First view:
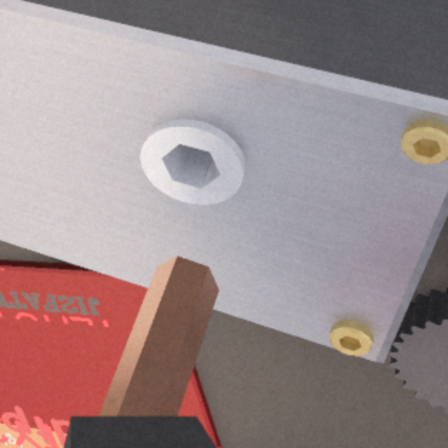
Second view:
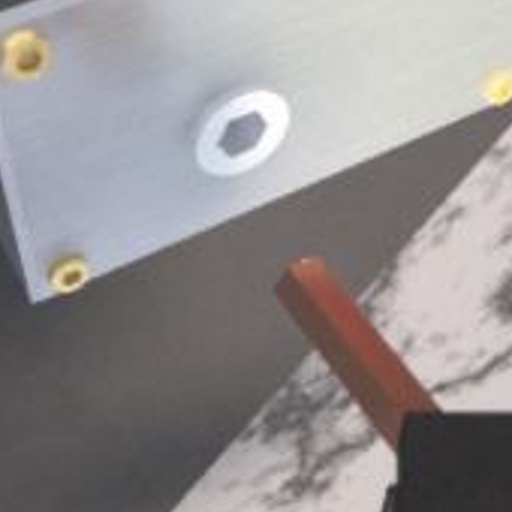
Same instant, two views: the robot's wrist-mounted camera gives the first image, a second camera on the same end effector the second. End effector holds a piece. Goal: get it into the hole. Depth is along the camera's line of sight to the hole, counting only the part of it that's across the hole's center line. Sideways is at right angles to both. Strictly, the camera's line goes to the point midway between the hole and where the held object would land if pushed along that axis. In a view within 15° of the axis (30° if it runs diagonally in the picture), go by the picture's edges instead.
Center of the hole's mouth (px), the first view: [190, 166]
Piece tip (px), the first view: [188, 275]
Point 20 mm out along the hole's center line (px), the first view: [151, 265]
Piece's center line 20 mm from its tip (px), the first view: [142, 403]
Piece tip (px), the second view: [298, 276]
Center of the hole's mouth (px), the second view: [242, 134]
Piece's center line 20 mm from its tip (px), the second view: [396, 402]
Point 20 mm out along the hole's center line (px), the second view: [323, 234]
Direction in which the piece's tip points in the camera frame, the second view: [-0.46, -0.57, 0.68]
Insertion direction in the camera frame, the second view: [-0.46, -0.58, 0.67]
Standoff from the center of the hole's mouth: 22.3 mm
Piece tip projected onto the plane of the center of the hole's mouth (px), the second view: [211, 161]
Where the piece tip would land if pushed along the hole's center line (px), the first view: [229, 162]
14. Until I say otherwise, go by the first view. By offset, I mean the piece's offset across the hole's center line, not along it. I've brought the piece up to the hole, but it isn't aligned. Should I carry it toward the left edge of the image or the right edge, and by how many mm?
The left edge, 4.6 mm
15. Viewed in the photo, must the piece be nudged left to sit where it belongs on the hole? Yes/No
Yes
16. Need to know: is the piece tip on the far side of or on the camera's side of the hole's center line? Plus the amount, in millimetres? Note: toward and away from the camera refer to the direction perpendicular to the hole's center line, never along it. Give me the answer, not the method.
Camera's side, 3.1 mm
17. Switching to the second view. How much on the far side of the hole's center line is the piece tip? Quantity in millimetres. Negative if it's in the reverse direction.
0.4
